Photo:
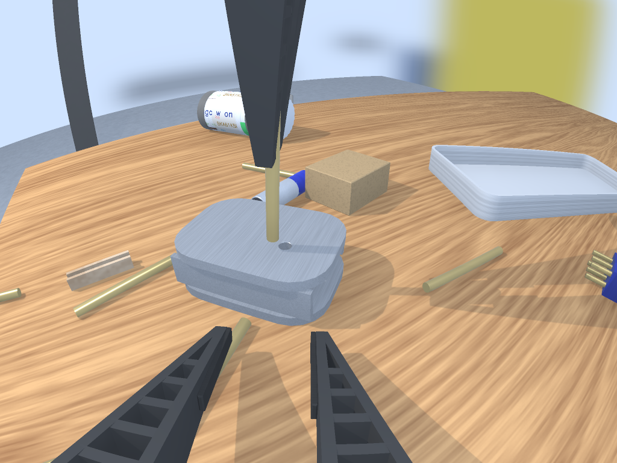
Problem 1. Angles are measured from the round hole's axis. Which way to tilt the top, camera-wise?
Away from the camera.
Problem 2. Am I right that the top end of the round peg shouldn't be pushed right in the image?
Yes
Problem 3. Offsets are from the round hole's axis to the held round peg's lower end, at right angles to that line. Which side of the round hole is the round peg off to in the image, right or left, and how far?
Left, 5 mm
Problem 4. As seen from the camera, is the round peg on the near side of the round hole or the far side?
near
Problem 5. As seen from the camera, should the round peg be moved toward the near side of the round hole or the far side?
far
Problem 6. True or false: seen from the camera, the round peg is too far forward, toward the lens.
True
